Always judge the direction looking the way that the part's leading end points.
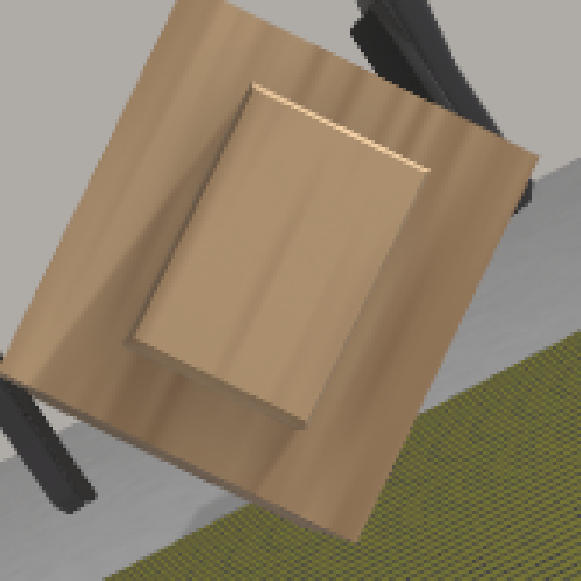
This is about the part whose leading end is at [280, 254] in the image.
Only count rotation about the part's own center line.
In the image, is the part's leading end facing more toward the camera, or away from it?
toward
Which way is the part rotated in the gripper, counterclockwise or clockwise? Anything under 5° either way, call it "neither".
clockwise
